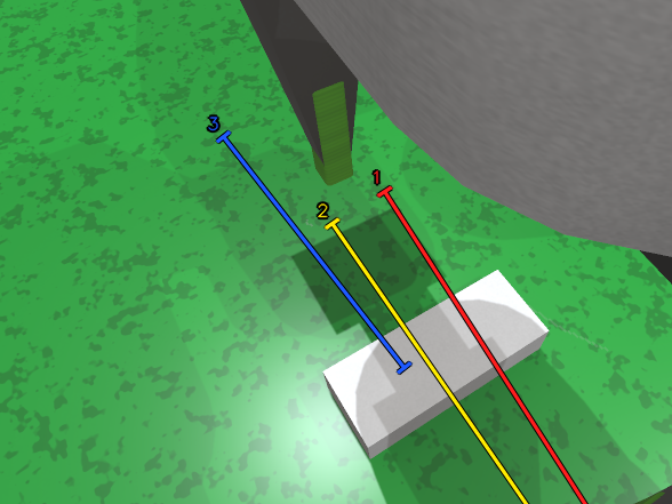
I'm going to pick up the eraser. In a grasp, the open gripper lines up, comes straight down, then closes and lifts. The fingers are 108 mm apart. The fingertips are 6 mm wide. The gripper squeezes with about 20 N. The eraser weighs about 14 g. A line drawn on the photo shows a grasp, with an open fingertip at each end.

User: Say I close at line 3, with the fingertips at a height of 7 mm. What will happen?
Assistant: A finger hits the eraser on the way in.
